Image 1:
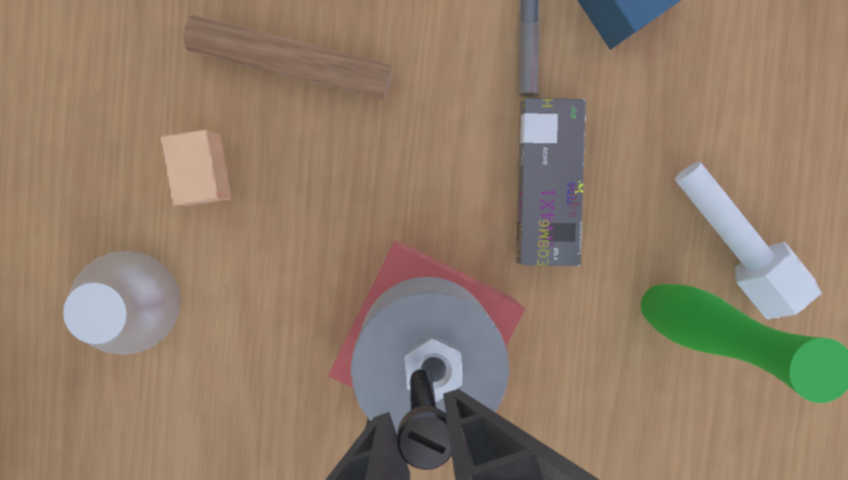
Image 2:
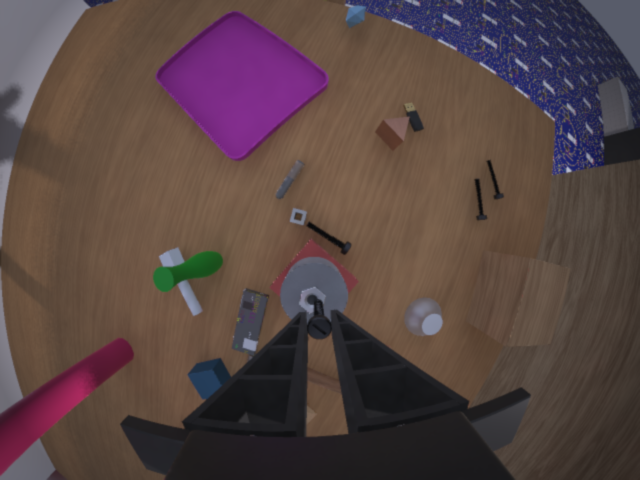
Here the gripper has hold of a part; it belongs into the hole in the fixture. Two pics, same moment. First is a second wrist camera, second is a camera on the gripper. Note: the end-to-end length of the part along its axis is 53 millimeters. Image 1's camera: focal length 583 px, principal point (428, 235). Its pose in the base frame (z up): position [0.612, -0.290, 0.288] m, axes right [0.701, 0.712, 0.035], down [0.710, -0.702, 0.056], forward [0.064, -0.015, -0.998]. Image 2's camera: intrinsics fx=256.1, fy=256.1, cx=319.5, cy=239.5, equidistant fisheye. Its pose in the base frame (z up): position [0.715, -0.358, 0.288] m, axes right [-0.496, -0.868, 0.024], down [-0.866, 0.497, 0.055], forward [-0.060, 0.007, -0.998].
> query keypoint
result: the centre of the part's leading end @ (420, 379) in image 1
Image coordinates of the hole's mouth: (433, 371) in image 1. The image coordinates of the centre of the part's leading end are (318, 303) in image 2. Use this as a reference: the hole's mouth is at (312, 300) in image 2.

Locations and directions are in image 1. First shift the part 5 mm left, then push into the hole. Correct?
Not yet. That move goes the wrong way. Move the part 5 mm right. Then guide it straight in.
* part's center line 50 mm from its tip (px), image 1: (426, 437)
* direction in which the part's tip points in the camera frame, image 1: [-0.04, -0.06, 1.00]
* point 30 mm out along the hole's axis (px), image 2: (312, 312)
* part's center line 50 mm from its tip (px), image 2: (319, 327)
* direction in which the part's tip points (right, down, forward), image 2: [-0.02, -0.05, 1.00]
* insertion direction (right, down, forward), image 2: [-0.02, -0.06, 1.00]
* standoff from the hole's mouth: 7 mm
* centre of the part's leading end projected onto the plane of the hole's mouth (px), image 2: (318, 301)
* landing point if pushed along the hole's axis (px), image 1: (420, 373)
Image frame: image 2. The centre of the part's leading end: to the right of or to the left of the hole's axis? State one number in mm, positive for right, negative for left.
5
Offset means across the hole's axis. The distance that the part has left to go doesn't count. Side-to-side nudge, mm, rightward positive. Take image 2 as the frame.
-5 mm
